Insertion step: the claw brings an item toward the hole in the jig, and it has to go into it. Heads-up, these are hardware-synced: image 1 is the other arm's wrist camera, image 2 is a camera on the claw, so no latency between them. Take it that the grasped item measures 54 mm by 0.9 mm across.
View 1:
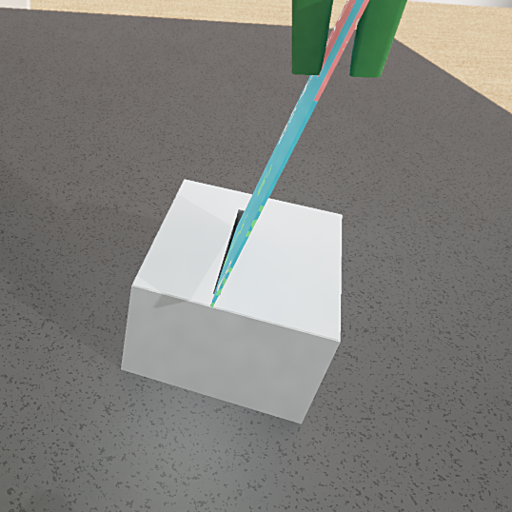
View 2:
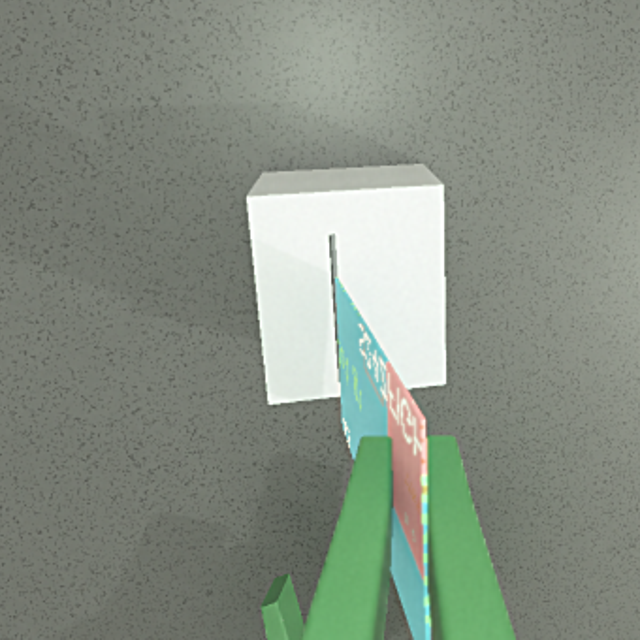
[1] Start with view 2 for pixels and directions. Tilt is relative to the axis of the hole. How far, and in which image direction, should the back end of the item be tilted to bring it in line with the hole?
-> 9.9° to the left
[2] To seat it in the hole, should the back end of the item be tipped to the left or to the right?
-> left
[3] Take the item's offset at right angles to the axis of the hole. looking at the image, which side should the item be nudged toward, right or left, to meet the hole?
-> left
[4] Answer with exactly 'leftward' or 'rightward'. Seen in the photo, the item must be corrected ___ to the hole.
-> leftward
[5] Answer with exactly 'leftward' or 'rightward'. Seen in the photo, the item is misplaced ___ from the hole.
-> rightward
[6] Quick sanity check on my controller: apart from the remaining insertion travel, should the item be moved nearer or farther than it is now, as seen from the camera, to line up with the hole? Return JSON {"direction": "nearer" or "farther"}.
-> {"direction": "nearer"}
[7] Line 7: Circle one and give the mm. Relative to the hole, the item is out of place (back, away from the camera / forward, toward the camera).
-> Back, away from the camera, 14 mm
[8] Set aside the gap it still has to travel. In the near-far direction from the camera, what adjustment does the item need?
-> Move it nearer the camera.
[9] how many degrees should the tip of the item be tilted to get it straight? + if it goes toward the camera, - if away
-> +5.0°
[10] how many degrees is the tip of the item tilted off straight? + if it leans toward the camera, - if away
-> -5.0°
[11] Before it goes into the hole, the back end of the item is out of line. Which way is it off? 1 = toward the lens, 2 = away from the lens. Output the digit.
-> 1
